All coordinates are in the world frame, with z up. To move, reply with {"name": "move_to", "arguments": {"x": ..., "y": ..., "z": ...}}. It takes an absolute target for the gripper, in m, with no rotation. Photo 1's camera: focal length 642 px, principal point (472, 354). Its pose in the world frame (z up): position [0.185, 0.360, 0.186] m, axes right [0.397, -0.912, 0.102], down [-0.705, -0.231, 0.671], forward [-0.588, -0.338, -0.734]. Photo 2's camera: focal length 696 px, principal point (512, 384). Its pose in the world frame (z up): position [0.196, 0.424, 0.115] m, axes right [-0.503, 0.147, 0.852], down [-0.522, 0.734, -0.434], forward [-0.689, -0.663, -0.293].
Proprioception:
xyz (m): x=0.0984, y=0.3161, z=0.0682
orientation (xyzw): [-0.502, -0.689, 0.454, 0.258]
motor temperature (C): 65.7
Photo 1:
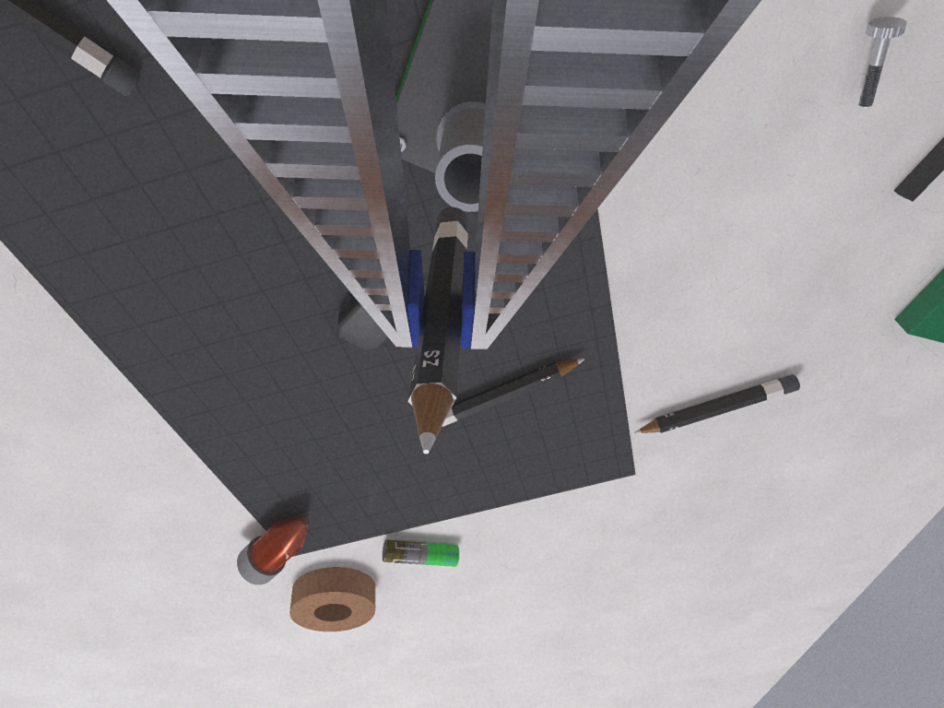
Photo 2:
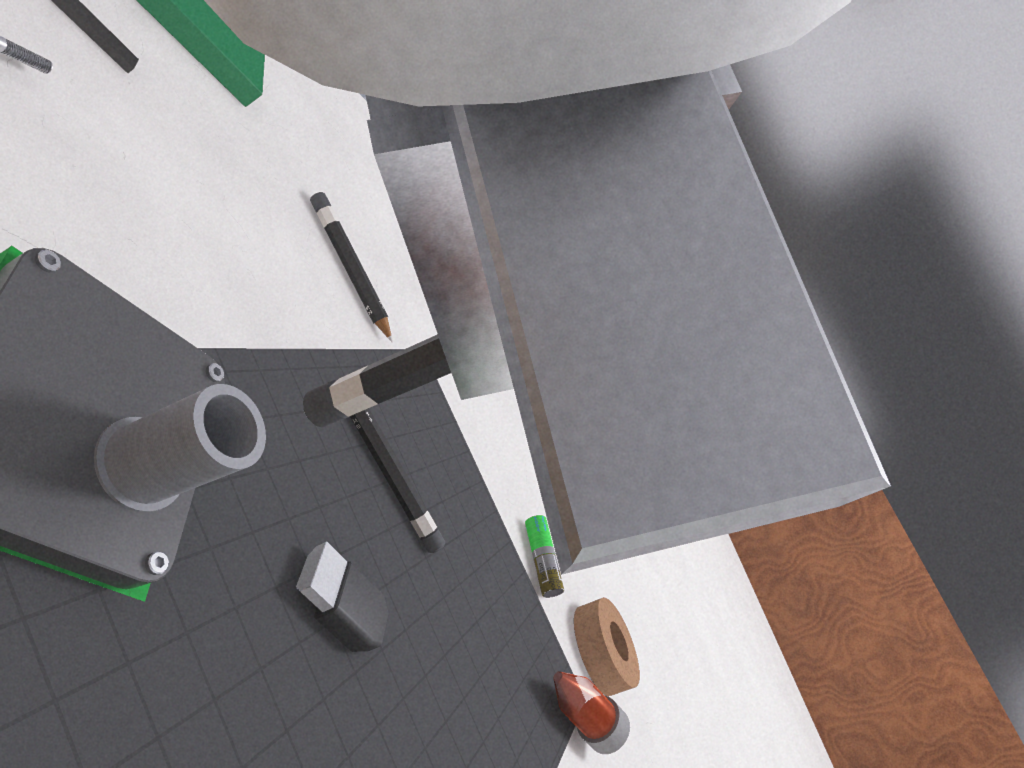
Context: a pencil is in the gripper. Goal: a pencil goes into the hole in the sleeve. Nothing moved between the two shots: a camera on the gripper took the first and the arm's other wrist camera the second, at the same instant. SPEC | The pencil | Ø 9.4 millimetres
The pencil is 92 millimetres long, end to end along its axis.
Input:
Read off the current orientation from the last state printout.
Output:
[-0.502, -0.689, 0.454, 0.258]
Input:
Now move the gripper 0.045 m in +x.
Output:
{"name": "move_to", "arguments": {"x": 0.1434, "y": 0.3161, "z": 0.0682}}
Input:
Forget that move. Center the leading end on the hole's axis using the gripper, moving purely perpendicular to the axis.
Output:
{"name": "move_to", "arguments": {"x": 0.1010, "y": 0.3126, "z": 0.0687}}
